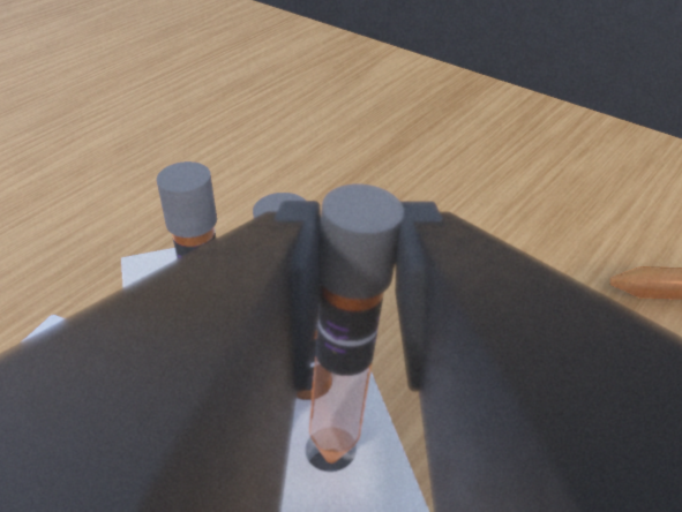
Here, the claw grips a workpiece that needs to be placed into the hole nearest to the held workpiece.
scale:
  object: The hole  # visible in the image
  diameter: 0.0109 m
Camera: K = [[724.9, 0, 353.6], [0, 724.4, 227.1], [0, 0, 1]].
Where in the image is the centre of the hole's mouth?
(330, 449)
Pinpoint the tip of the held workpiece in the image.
(331, 457)
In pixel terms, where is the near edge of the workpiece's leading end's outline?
(331, 462)
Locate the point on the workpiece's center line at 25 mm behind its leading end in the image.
(341, 377)
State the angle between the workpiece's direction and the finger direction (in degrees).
67
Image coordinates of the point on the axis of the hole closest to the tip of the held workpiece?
(330, 445)
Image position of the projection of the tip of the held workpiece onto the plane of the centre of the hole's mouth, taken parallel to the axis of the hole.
(331, 461)
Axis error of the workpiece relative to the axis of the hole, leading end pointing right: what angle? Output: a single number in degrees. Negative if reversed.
-5
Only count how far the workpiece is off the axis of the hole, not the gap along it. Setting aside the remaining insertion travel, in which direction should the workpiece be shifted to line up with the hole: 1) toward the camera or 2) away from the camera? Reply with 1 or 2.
2
